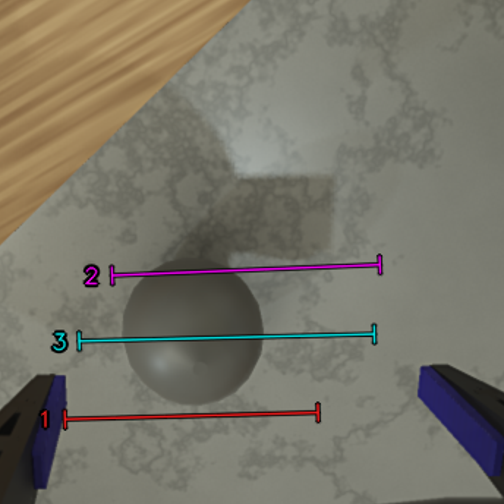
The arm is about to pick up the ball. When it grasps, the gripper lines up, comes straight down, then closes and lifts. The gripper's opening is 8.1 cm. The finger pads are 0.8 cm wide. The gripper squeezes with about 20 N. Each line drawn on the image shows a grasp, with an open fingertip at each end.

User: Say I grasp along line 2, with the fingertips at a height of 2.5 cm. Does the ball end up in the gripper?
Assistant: No
